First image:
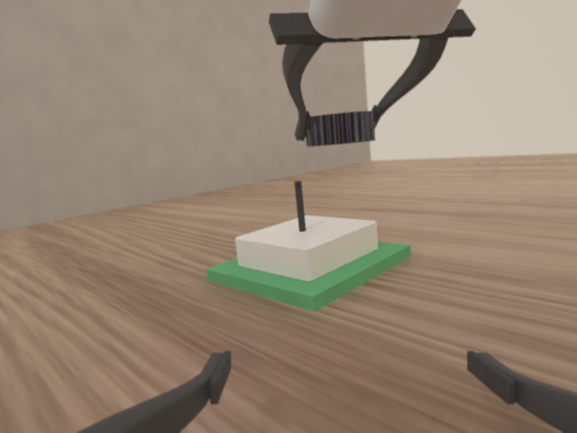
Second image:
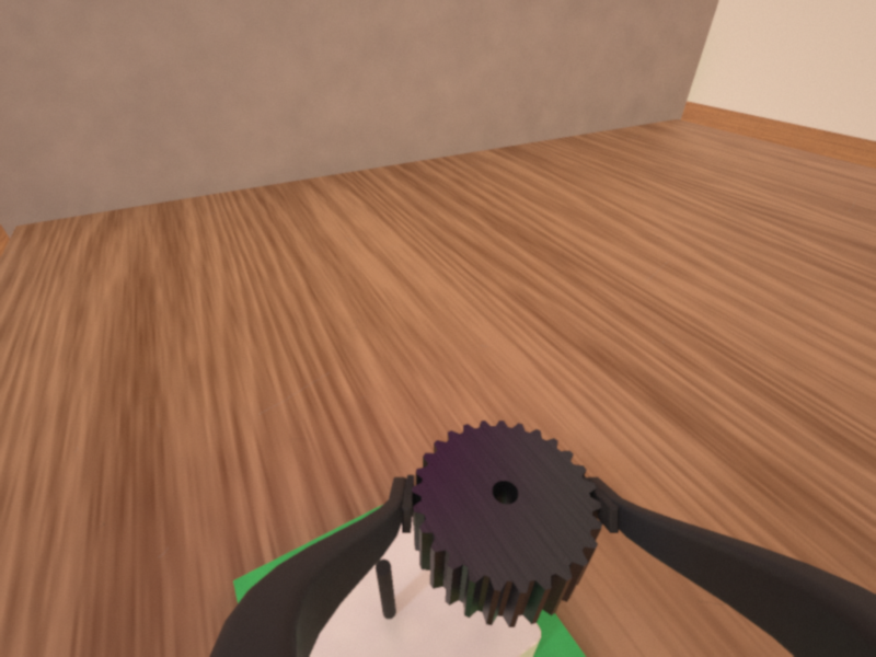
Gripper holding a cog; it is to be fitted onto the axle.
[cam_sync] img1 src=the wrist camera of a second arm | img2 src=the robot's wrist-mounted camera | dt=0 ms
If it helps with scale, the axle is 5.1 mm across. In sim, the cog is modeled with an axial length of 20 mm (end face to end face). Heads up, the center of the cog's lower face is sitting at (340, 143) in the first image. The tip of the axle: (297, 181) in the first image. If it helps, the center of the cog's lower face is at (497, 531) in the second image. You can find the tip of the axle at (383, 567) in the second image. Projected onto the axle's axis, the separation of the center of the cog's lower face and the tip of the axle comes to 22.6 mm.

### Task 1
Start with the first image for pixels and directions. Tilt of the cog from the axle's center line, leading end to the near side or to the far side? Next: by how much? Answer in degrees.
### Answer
0°

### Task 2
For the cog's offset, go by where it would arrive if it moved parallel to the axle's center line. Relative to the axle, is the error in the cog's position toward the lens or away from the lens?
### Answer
Away from the lens

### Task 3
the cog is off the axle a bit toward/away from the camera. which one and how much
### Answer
away, 11.9 mm

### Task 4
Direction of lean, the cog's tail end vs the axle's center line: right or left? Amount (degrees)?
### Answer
1° right

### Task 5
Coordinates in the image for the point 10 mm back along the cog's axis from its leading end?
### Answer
(339, 129)

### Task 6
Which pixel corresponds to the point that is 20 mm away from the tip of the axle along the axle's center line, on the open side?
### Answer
(294, 152)

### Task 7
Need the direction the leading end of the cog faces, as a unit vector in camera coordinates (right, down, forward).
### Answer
[0.09, 0.98, 0.19]

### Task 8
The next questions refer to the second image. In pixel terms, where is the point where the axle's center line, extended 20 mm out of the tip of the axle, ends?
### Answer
(378, 535)

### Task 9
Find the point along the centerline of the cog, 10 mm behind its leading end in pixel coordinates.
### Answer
(501, 512)

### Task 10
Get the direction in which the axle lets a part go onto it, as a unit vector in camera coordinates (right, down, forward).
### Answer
[0.00, 0.79, 0.61]

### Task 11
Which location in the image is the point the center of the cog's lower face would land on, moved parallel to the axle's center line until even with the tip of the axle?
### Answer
(490, 567)

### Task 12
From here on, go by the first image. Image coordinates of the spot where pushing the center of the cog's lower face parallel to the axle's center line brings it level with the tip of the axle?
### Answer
(342, 175)

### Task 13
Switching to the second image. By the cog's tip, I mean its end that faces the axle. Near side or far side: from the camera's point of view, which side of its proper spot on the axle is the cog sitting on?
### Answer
Far side

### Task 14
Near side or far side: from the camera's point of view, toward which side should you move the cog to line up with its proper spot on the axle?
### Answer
Near side
